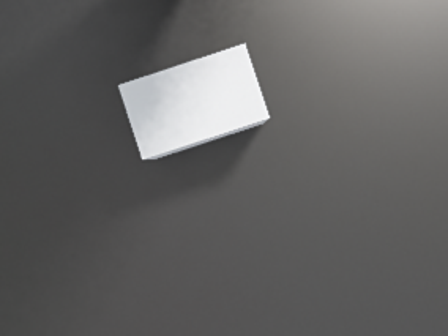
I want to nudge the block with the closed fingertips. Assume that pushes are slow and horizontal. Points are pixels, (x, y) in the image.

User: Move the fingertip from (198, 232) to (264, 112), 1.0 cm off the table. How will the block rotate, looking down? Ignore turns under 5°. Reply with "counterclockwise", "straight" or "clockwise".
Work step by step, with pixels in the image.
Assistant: In the image, it goes mostly up.
The center of mass is at (196, 105).
The push's line passes right of the center of mass.
Pushing up, right of the center of mass, turns it counterclockwise.
Answer: counterclockwise
